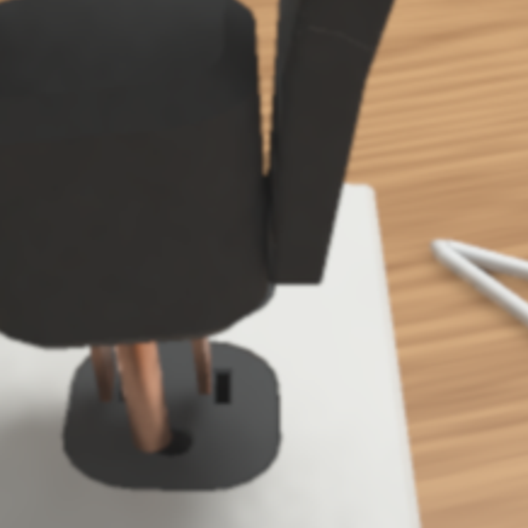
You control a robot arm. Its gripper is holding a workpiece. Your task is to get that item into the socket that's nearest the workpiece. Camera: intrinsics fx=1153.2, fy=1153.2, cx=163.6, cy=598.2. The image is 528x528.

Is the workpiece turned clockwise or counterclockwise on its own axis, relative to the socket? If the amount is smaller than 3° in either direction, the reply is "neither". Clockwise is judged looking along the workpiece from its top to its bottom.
neither
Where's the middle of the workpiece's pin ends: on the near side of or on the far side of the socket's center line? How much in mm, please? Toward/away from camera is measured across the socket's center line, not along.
3.0 mm to the near side
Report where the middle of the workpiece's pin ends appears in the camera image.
[154, 410]
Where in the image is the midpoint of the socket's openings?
[173, 410]
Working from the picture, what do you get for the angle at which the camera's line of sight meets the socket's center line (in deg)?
50
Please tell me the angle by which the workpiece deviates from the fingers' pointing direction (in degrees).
7
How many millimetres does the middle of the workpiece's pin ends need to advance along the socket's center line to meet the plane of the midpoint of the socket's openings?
2.5 mm
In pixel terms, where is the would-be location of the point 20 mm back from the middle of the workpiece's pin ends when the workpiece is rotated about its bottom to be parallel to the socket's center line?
[152, 274]
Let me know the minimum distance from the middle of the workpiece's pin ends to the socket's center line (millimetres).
3.8
